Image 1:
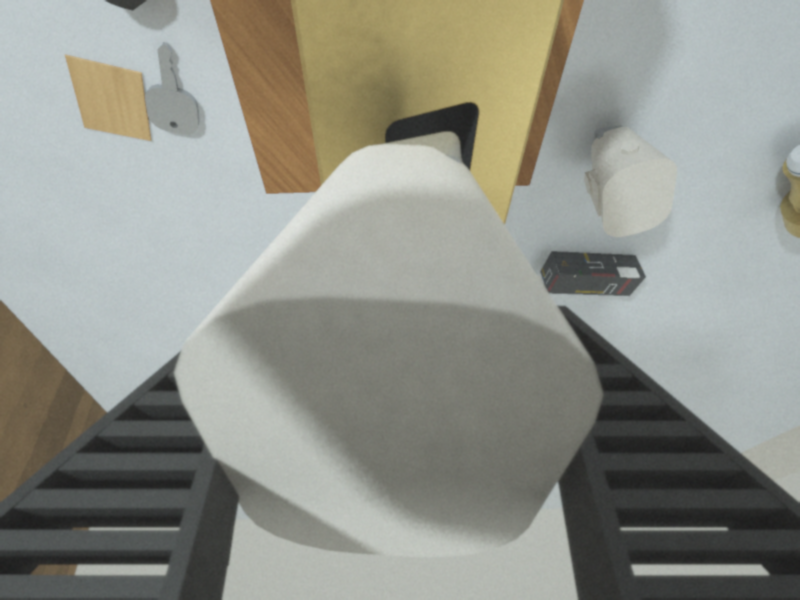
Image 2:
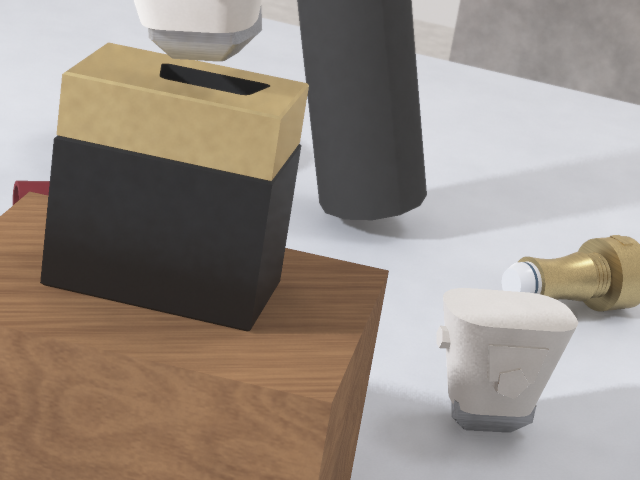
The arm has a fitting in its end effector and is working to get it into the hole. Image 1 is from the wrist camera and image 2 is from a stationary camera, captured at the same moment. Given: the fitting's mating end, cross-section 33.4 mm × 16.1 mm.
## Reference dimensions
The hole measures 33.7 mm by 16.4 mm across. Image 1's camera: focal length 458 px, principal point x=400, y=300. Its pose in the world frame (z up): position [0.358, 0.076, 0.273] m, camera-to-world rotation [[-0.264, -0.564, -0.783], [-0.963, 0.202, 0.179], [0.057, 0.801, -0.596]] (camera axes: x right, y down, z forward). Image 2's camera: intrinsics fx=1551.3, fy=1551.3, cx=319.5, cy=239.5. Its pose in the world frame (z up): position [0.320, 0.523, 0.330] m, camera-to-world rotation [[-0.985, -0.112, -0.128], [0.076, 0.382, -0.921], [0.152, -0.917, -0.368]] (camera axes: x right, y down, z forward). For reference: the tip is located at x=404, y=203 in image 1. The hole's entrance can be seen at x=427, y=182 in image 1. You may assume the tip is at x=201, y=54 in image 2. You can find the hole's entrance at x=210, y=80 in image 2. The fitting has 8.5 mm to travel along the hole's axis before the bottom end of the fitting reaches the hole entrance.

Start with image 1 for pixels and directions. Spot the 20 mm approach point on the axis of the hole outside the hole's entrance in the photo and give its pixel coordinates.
x=438, y=258
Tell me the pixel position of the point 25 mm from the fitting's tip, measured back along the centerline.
x=398, y=299
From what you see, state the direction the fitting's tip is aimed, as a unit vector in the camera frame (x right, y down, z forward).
[0.04, -0.70, 0.71]
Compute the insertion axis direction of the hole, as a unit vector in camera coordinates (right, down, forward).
[-0.06, -0.80, 0.60]
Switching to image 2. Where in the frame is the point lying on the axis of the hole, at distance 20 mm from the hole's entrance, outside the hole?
x=219, y=14
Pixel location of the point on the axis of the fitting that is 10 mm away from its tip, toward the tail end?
x=199, y=21
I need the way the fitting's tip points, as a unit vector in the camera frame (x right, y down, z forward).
[0.02, 0.90, 0.44]
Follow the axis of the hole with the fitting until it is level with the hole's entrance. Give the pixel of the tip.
x=197, y=82
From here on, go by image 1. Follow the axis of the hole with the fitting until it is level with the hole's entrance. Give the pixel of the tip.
x=401, y=173
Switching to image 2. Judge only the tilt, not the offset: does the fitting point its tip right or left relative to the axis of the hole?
Right
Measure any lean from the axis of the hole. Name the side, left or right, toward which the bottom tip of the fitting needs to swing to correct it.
left
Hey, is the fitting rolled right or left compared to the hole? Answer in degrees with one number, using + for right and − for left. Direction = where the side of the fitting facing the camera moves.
-1
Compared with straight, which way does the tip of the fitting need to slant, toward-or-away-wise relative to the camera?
Toward the camera
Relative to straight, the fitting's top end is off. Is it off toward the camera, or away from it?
toward
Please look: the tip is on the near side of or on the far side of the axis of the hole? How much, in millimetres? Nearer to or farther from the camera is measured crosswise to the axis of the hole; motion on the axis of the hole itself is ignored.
4 mm to the near side
